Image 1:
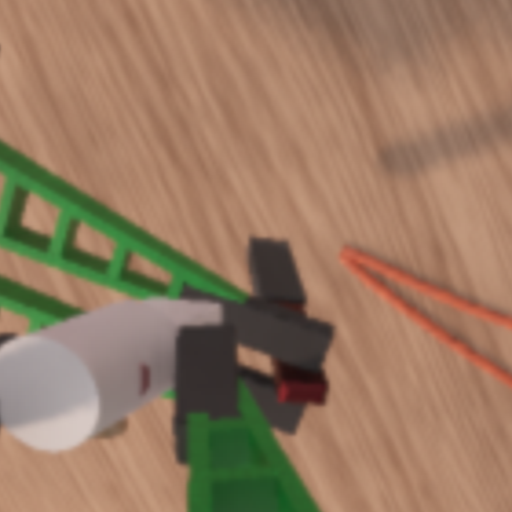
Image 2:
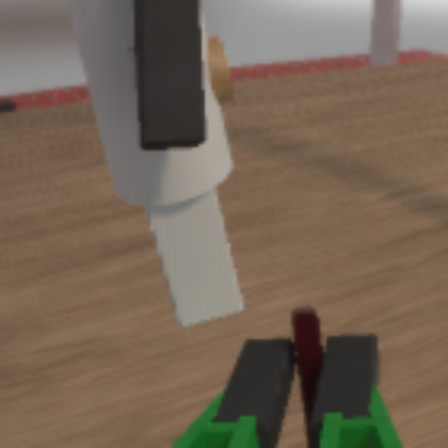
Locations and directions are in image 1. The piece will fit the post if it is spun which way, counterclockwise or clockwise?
clockwise

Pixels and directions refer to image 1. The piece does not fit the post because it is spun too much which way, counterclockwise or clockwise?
counterclockwise

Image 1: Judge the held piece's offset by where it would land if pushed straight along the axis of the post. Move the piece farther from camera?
Yes

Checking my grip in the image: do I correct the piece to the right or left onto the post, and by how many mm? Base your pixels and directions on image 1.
Right, 23.0 mm

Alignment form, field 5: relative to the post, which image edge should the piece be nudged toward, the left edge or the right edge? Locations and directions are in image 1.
Right edge

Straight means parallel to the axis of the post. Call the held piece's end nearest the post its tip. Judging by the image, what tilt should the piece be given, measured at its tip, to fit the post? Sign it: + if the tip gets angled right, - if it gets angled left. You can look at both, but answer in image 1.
-23°

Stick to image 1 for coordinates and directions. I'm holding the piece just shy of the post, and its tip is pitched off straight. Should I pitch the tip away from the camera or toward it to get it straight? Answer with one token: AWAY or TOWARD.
TOWARD

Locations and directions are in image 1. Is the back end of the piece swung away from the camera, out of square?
No

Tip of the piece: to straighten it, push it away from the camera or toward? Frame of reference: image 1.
Toward
